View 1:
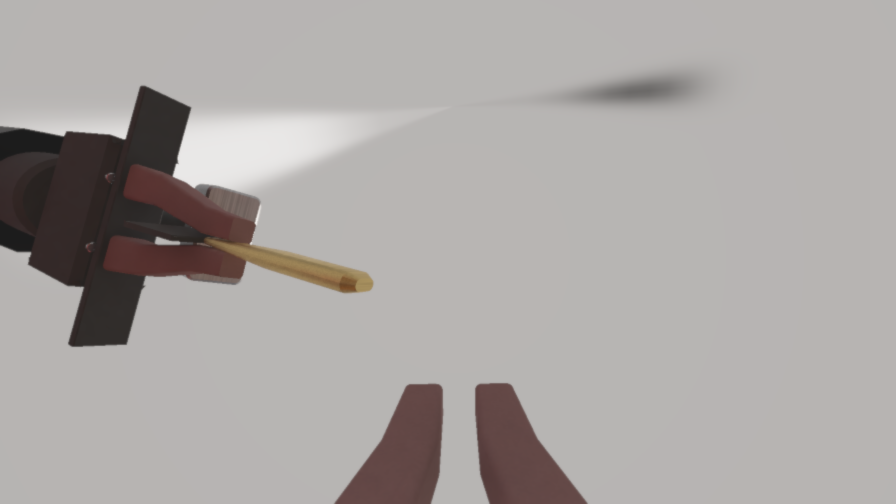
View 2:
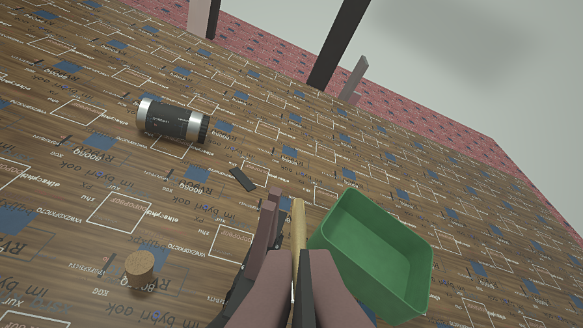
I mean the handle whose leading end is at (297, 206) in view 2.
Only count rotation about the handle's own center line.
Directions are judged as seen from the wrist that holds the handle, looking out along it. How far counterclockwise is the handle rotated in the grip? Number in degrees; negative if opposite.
-7
